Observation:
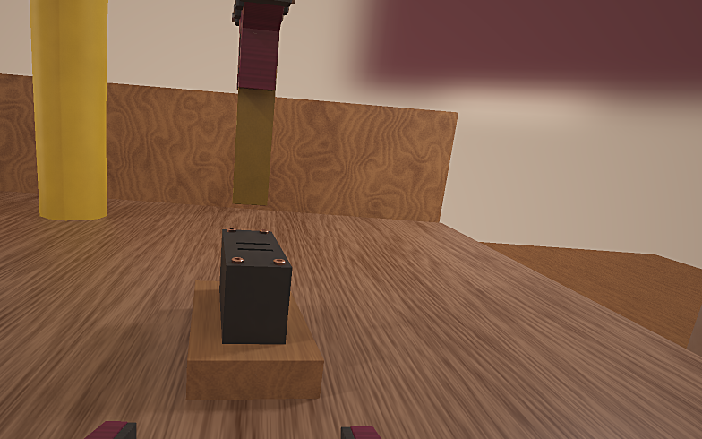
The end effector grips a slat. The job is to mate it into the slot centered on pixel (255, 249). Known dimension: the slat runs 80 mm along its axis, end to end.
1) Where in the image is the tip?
(249, 204)

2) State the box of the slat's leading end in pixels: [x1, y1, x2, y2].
[232, 203, 267, 205]

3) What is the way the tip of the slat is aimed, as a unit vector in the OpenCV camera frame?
[-0.08, 0.96, 0.26]

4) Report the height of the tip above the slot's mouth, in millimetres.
24 mm

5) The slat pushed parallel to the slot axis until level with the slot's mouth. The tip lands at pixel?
(246, 249)

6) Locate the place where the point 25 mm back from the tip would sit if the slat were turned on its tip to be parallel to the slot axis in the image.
(252, 154)

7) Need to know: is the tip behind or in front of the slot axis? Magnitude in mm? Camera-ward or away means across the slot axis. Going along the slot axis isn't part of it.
in front, 1 mm

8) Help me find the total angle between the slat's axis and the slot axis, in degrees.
0 degrees
